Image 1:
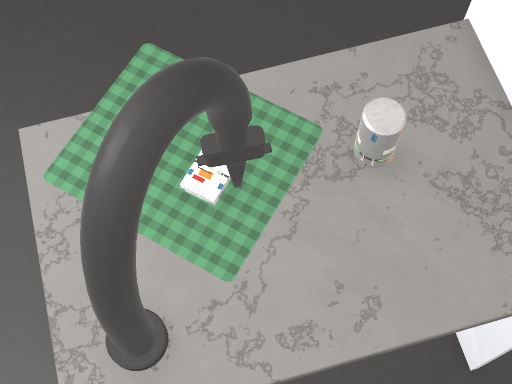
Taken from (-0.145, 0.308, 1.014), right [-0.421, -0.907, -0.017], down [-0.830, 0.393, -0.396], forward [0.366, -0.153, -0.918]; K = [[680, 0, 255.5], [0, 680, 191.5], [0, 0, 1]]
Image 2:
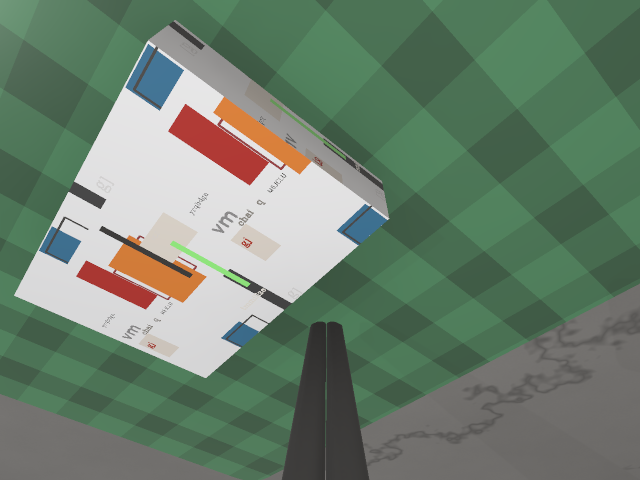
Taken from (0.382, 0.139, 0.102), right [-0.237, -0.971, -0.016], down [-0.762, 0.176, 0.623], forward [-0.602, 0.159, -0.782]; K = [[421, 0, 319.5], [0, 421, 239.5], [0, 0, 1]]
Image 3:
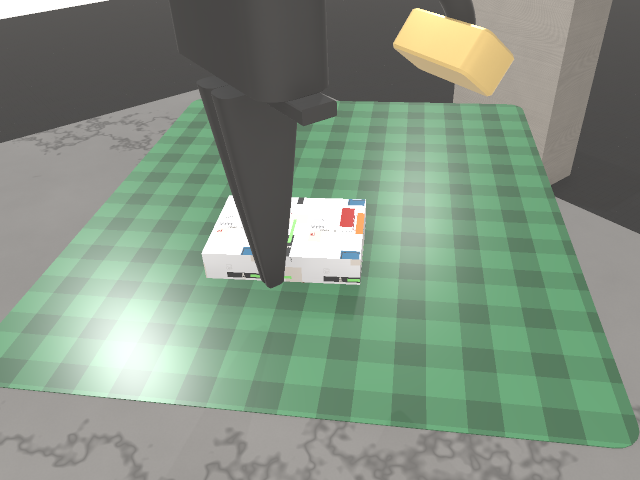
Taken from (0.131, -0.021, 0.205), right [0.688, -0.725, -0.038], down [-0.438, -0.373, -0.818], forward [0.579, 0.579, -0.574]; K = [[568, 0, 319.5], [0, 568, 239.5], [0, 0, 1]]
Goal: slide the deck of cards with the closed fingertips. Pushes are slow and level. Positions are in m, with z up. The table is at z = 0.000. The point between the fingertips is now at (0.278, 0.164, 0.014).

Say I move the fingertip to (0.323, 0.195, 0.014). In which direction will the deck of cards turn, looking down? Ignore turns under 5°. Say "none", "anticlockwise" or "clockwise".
none

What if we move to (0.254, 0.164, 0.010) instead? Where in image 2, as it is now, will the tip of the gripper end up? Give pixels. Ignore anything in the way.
(341, 364)

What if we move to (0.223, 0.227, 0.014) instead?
(211, 434)

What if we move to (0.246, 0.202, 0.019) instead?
(246, 409)

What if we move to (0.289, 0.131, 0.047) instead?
(451, 390)

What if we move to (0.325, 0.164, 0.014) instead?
(284, 212)

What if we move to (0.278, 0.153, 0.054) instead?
(366, 453)

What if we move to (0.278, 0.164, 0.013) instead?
(326, 326)

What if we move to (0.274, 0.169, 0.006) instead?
(313, 321)
